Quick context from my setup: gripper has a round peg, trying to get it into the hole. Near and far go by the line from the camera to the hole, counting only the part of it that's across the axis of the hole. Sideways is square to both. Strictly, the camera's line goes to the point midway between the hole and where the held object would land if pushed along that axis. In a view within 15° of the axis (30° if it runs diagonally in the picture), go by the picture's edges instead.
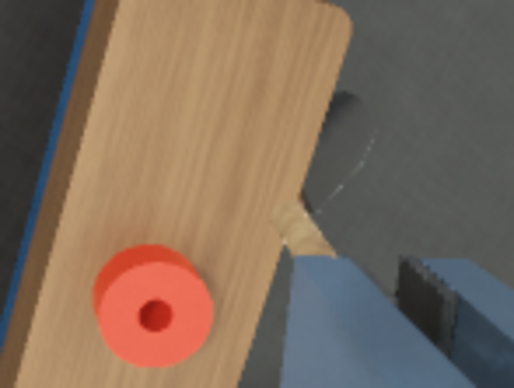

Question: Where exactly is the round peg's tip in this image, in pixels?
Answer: [287, 215]
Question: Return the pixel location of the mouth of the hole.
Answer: [155, 315]
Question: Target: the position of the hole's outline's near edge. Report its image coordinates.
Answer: [146, 301]
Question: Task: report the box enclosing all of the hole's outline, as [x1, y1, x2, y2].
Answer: [137, 299, 173, 332]
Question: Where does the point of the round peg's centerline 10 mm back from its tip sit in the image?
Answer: [304, 240]
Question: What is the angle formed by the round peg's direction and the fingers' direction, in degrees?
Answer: 3 degrees
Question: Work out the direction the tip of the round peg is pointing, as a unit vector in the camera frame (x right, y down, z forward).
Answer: [0.01, -0.33, 0.94]
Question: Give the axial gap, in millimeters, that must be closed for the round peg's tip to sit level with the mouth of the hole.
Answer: 7.7 mm
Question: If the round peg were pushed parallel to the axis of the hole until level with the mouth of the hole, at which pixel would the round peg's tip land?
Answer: [274, 200]
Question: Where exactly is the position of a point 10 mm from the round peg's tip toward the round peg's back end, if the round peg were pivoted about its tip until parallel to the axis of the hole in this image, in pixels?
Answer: [305, 237]
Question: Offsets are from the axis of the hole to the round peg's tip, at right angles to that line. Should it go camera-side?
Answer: No.
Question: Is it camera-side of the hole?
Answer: Yes.
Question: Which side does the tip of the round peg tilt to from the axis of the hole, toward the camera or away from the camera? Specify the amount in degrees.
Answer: toward, 2 degrees
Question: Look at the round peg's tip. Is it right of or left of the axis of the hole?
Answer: right
